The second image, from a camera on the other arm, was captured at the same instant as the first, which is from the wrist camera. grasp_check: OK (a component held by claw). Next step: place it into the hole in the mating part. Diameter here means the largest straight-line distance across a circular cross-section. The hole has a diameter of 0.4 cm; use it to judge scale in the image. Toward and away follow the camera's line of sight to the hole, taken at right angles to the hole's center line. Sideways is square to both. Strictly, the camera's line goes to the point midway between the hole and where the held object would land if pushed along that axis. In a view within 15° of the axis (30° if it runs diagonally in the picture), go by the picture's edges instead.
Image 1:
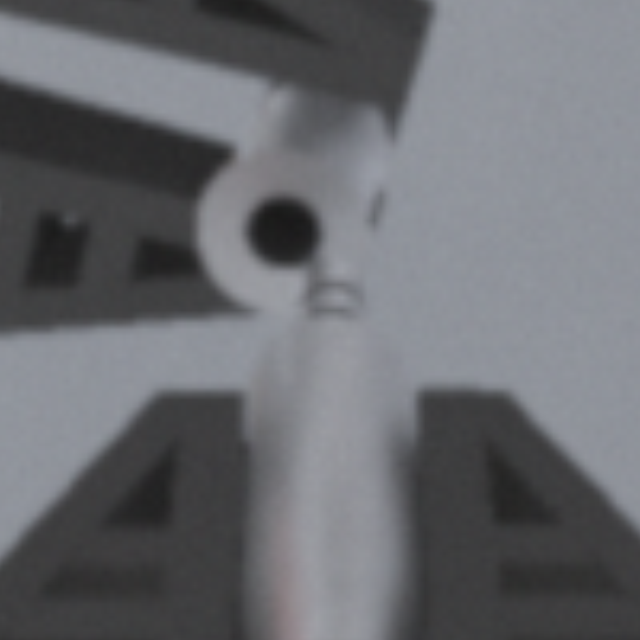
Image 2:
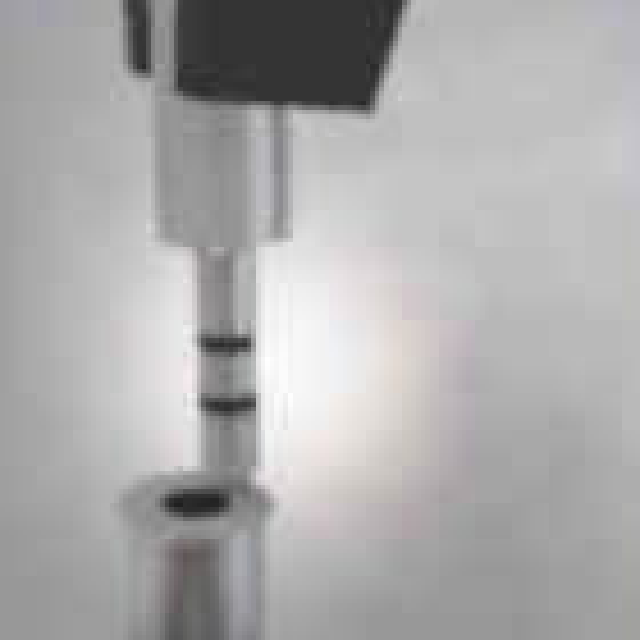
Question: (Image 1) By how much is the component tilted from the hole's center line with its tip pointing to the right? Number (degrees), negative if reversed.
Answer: -6

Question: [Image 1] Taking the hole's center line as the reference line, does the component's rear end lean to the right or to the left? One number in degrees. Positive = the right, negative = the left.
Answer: 6

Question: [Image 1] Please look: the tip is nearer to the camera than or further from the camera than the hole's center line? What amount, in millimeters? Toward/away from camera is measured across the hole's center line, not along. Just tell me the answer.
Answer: Further, 1.7 mm

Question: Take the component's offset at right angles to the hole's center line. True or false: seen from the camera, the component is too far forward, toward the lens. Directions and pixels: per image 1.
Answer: False

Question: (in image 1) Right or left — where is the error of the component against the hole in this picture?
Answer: Right

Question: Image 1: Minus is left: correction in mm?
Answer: -3.2 mm
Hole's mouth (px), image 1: [283, 232]
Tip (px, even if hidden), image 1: [331, 285]
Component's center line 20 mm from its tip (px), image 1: [331, 439]
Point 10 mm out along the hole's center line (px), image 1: [255, 300]
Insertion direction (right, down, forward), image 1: [0.09, -0.42, 0.90]
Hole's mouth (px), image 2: [196, 504]
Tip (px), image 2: [230, 477]
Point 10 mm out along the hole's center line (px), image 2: [195, 337]
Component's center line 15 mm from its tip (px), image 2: [223, 219]
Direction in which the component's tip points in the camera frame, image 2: [0.03, 0.90, 0.43]
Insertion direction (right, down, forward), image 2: [0.00, 0.85, 0.53]
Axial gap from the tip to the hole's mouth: 0.3 mm
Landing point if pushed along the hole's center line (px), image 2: [230, 481]
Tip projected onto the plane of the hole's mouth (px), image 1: [332, 283]

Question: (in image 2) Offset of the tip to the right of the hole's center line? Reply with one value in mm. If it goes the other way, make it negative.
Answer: 1.9

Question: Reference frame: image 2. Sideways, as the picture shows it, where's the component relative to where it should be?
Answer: Too far right
